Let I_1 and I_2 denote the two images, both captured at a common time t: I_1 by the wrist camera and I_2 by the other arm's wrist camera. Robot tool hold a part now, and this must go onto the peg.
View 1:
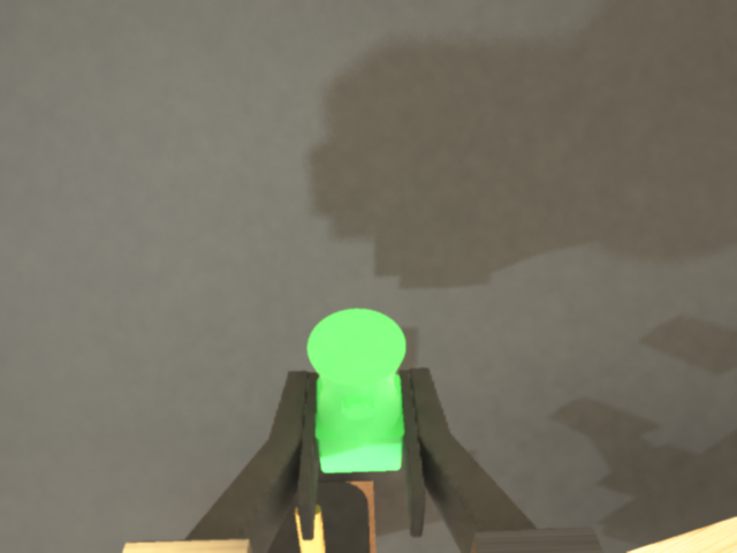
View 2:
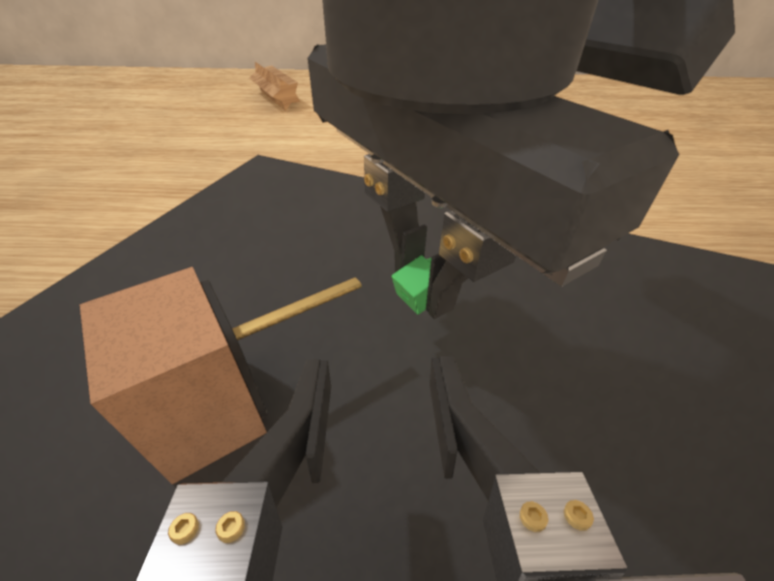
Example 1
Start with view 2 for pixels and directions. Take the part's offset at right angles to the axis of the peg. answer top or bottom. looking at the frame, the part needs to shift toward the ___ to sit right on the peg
top
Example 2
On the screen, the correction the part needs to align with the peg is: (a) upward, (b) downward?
(a) upward
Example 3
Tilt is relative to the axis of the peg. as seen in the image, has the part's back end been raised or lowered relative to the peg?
it's been raised.
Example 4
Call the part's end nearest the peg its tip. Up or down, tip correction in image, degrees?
Up 10.0°
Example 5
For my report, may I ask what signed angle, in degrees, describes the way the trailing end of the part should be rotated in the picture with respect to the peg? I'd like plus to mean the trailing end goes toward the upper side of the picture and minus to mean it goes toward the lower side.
-10.0°
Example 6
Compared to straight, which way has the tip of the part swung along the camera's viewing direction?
Away from the camera
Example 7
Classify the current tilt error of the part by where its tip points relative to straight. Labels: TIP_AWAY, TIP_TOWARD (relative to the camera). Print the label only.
TIP_AWAY
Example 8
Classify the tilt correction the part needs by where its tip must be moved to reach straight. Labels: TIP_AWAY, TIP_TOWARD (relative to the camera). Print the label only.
TIP_TOWARD
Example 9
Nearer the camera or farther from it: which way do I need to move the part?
Farther from it.
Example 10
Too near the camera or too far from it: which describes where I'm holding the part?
Too near the camera.
